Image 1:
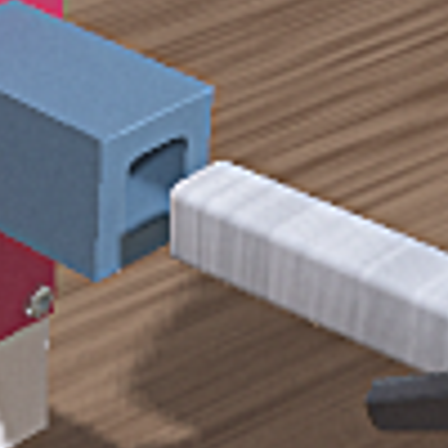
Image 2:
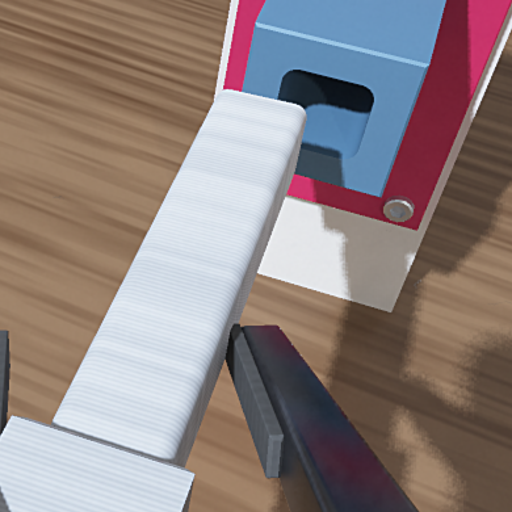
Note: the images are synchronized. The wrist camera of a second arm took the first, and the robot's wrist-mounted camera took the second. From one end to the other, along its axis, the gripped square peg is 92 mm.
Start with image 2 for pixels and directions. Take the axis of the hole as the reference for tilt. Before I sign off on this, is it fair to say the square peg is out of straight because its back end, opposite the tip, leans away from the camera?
No
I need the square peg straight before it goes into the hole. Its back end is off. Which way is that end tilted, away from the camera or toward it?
Toward the camera.
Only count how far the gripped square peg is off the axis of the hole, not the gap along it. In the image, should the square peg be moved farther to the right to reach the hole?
Yes
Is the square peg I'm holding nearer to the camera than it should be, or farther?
It's nearer than it should be.
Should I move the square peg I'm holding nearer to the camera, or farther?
I should move it farther.
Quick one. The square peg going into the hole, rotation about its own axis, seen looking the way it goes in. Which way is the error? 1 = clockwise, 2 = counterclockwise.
2
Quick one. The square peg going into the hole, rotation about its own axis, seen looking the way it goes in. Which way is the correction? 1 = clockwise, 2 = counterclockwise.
1
